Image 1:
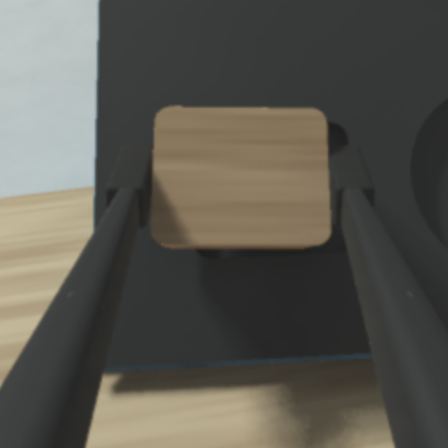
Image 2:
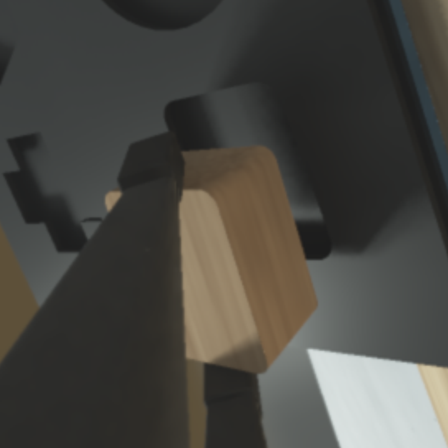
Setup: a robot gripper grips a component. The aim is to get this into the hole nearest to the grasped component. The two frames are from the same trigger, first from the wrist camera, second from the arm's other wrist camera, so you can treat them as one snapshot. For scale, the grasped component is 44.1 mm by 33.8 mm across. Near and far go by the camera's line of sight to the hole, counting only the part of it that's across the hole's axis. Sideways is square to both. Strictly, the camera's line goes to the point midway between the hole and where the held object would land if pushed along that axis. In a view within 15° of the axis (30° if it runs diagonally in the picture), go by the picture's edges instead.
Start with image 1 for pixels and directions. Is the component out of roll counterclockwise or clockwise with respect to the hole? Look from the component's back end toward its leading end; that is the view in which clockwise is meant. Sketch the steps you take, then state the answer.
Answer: Across its leading end, its midline runs from (159, 184) to (314, 185)
Matched to the hole, that would run from (159, 188) to (314, 181)
So it's rolled about 3° clockwise
Answer: clockwise
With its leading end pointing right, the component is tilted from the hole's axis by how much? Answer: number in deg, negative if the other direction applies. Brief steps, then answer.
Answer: Leading end at (237, 185)
20 mm back along its center line: (240, 175)
If it were straight, that would be at (237, 175)
The difference has a component of 3.0 px right
At about 3.92 px/mm, that's 3.0 / 3.92 = 0.8 mm
Its back end leans asin(0.8 / 20) = 2° that way, so its leading end points left
Answer: -2
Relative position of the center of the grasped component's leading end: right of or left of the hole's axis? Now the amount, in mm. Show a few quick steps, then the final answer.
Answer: Leading end at (237, 185), hole at (272, 188)
Gap along the axis ≈ 8.2 mm
Pushed straight in, it lands at (237, 188)
Its miss has a component of 35.2 px left
Scale that way ≈ 3.39 px/mm
Offset = 35.2 / 3.39 = 10.4 mm
Answer: 10.4 mm left
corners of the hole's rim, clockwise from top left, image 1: (189, 128), (347, 121), (360, 251), (192, 259)
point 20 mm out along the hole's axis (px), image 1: (276, 179)
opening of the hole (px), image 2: (243, 178)
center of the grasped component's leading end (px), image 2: (238, 229)
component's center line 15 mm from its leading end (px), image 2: (204, 260)
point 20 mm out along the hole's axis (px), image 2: (198, 216)
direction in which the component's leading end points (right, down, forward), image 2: [0.62, -0.36, 0.70]
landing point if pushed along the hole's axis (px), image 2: (255, 213)
